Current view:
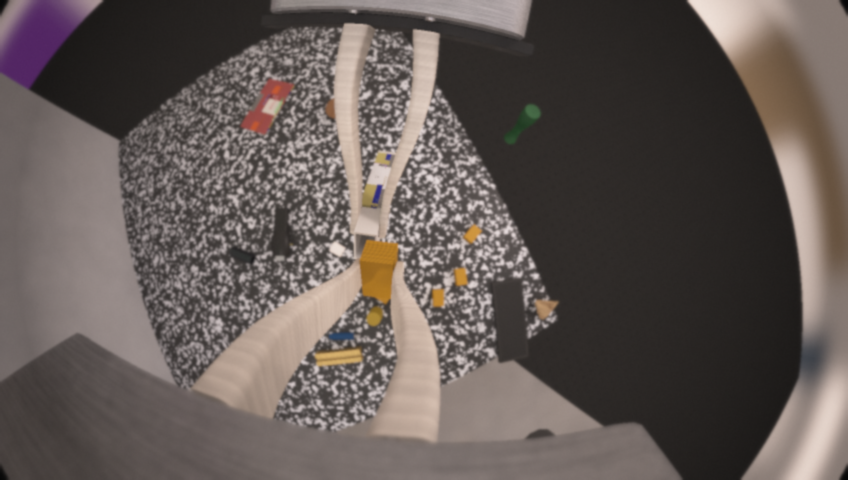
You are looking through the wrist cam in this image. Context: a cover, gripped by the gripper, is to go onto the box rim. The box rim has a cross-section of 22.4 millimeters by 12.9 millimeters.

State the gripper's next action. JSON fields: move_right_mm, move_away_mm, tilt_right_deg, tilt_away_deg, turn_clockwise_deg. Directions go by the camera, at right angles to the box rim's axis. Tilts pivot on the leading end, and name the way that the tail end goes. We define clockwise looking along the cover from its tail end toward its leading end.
{"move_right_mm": -11.3, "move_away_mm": 5.5, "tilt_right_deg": 4, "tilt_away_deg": 4, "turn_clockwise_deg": 5}

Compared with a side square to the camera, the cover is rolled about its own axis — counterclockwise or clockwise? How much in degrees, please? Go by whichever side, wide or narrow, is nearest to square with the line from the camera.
12° counterclockwise
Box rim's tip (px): (364, 247)
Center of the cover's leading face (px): (382, 259)
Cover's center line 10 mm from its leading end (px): (379, 272)
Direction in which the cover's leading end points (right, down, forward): [0.08, -0.62, 0.78]
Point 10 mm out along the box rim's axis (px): (361, 260)
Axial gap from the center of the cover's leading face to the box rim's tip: 11.3 mm
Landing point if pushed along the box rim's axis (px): (385, 245)
